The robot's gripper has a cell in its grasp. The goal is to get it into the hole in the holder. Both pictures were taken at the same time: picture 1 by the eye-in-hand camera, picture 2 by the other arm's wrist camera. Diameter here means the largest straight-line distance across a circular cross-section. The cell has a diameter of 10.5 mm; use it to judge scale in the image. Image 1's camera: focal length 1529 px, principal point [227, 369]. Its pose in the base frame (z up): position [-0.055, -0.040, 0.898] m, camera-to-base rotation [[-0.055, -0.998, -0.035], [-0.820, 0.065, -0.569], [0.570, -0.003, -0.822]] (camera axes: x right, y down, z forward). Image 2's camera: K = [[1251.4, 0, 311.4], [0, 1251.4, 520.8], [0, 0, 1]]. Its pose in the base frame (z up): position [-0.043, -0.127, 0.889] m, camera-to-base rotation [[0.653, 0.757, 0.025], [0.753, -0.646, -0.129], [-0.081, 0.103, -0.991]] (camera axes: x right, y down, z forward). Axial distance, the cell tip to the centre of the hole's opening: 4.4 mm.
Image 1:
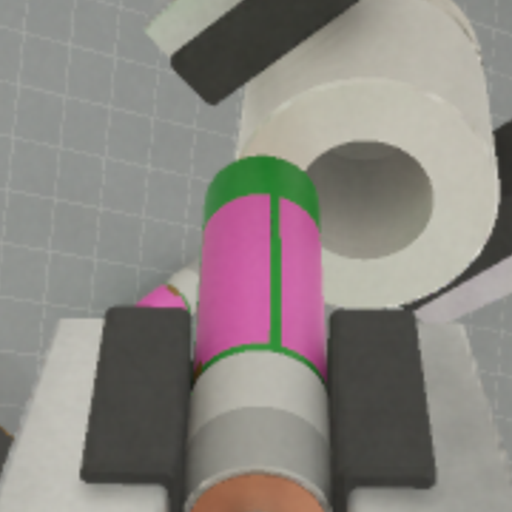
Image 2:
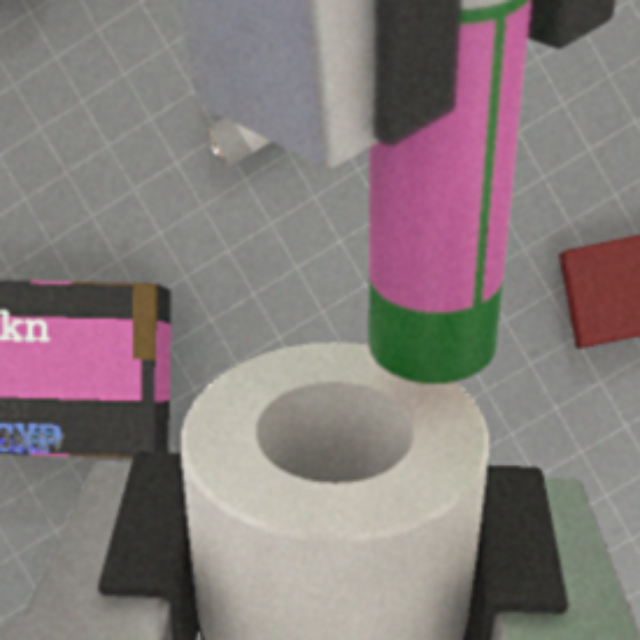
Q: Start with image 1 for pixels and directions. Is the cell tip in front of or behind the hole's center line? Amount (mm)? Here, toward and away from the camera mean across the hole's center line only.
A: In front, 1.8 mm
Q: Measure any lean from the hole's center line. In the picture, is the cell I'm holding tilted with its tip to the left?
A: Yes
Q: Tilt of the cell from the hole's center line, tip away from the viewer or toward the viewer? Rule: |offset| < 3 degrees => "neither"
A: neither
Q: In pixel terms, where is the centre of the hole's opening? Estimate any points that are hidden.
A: [364, 201]
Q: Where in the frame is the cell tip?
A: [261, 204]
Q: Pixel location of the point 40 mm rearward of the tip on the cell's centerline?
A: [257, 490]
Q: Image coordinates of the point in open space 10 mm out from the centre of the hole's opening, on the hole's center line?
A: [364, 259]
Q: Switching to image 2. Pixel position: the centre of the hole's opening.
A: [334, 430]
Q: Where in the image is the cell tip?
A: [431, 346]
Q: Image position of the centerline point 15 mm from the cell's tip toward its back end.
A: [440, 185]
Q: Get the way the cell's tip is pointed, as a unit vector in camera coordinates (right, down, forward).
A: [0.03, 0.69, 0.72]
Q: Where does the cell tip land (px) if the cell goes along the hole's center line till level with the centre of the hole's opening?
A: [428, 389]
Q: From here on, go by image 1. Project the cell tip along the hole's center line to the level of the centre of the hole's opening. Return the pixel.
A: [264, 180]
